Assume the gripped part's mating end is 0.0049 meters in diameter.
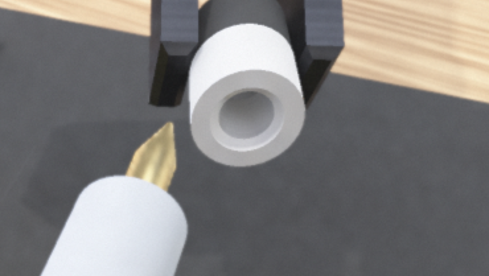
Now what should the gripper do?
Tilt the gripped part's tail end 13° right, pivoting on its tip. Move the gripped part 9.3 mm right and 6.3 mm farther from the camera. Then slide it straight in.
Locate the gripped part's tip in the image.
(169, 125)
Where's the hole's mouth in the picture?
(246, 120)
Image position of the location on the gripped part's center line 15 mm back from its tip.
(137, 205)
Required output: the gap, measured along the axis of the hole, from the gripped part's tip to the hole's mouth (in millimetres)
8.7
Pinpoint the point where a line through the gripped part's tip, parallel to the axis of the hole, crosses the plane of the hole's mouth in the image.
(169, 87)
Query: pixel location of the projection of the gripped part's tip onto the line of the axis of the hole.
(251, 159)
